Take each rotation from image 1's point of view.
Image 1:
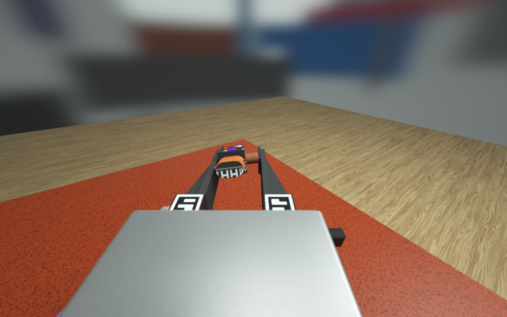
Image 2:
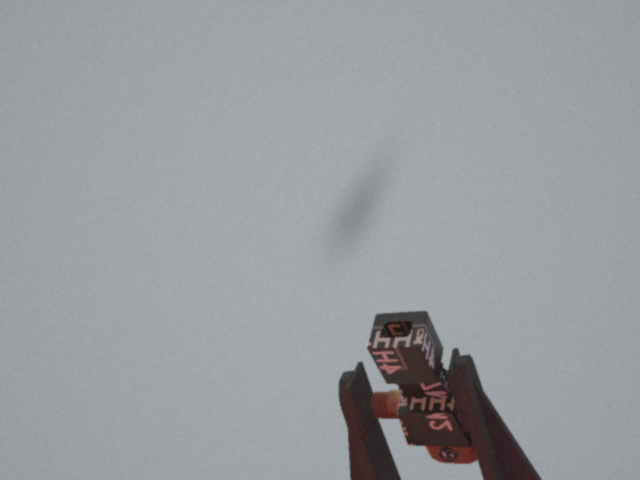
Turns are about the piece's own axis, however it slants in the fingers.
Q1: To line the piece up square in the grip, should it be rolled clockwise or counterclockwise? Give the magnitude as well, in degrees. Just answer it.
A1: 7 deg clockwise
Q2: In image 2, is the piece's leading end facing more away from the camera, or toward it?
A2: toward
